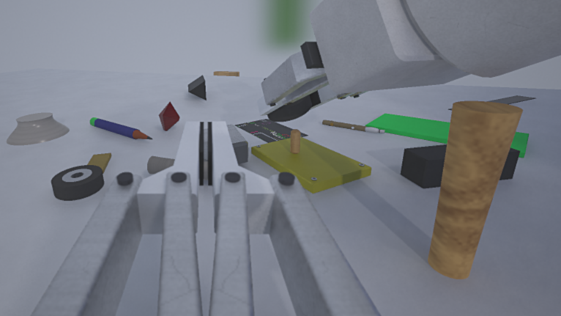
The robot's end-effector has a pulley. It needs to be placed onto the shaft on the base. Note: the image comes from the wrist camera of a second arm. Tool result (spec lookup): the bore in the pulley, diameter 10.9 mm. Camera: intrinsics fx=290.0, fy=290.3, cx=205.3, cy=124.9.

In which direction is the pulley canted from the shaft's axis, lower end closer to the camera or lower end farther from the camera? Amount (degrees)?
12° farther
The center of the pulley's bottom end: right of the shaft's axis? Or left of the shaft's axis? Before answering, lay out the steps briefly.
Lower end at (289,110), shaft at (295,129)
Gap along the axis ≈ 18.0 mm
Pushed straight on, it lands at (288,128)
Its miss has a component of 6.8 px left
Scale that way ≈ 1.09 px/mm
Offset = 6.8 / 1.09 = 6.2 mm
=> left
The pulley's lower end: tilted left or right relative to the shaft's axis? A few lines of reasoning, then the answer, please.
Lower end at (289,110)
10 mm back along its center line: (286,101)
If it were straight, that would be at (289,100)
The difference has a component of 3.2 px left
At about 1.11 px/mm, that's 3.2 / 1.11 = 2.9 mm
Its top leans asin(2.9 / 10) = 17° that way, so its lower end points right
=> right
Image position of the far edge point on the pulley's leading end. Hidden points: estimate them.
(288,101)
